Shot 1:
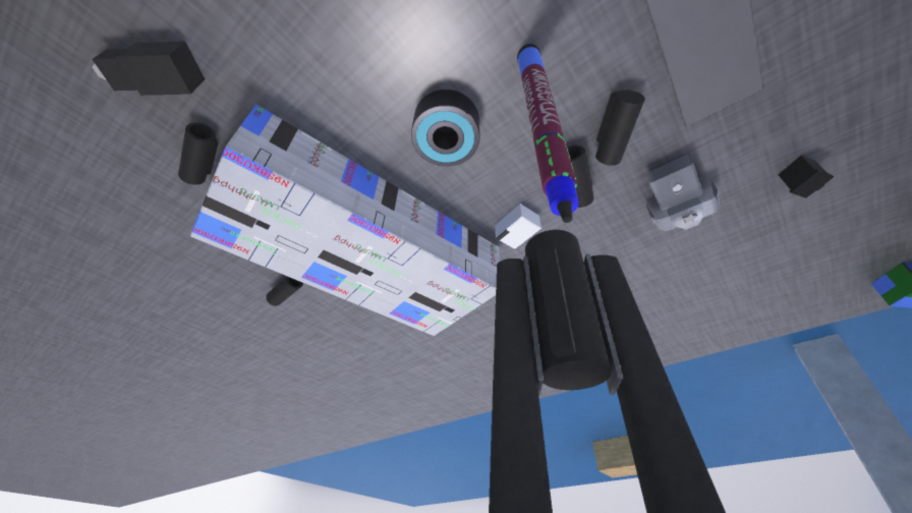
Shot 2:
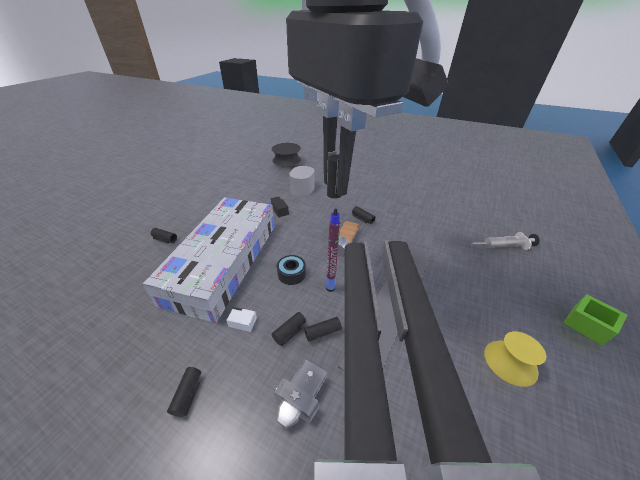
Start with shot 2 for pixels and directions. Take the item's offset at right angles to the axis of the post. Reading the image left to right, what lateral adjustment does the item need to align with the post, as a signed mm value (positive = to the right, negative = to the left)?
+2.1 mm
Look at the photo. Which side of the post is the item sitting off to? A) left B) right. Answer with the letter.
A
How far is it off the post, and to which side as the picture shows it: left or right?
2.1 mm to the left
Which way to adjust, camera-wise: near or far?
Near.
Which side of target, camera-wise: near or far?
Far.
